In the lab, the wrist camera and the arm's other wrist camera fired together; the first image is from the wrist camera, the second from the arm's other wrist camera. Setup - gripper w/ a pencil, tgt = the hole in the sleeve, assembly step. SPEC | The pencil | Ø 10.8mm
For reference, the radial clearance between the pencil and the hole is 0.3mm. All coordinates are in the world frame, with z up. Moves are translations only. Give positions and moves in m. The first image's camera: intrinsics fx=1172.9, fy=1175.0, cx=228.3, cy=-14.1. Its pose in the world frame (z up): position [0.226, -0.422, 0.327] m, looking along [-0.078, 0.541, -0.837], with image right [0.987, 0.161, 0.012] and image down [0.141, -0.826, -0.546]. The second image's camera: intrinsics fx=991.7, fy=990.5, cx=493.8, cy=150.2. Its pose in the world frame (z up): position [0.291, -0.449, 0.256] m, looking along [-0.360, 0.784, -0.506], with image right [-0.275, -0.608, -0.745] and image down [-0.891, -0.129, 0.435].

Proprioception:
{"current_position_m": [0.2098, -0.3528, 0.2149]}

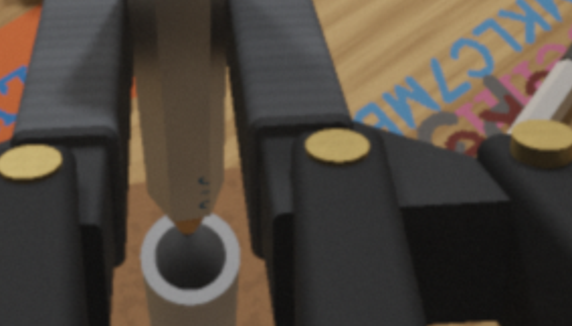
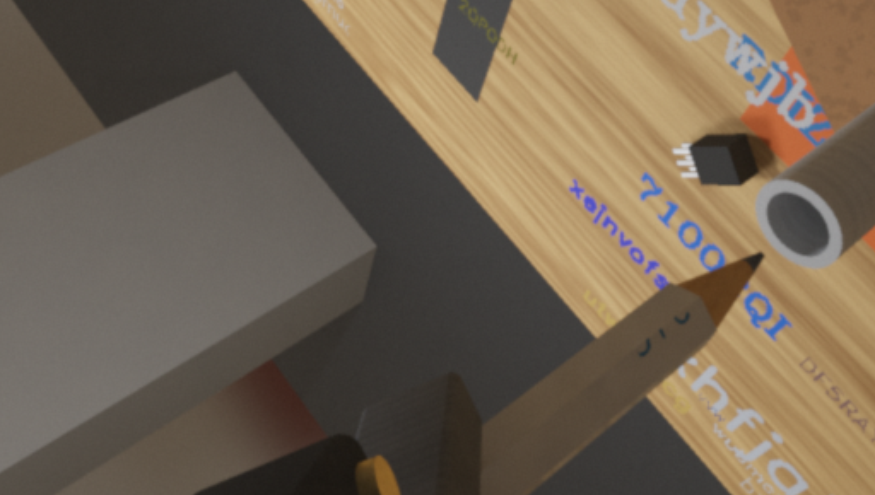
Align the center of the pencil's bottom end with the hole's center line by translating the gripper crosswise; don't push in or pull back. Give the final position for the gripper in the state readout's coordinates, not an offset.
[0.2100, -0.3527, 0.2149]
